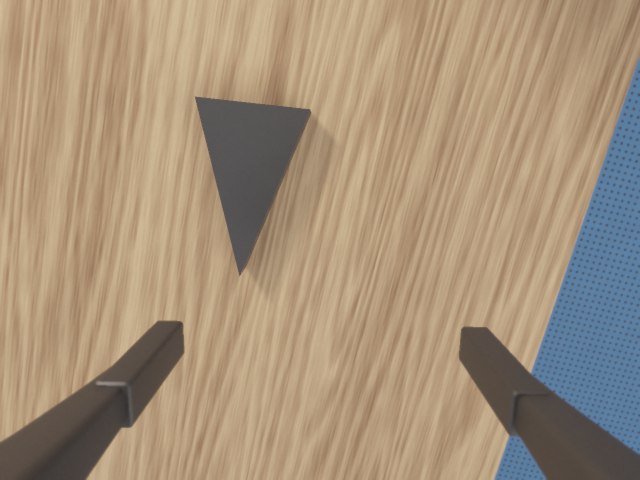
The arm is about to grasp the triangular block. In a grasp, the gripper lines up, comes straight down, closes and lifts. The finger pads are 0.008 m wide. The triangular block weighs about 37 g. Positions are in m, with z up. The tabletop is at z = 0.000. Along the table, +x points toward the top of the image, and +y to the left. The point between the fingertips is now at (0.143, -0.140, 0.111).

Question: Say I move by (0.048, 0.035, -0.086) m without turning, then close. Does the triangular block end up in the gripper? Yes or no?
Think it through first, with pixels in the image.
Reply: Open fingertips: (162, 165) and (335, 168)
Their height above the table: 0.024 m
Way in: clear.
Between the pads: nothing. They close 0.006 m short of it.
Answer: No

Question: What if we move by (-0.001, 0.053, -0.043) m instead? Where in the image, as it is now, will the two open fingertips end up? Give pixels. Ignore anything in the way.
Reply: (83, 293) and (289, 297)
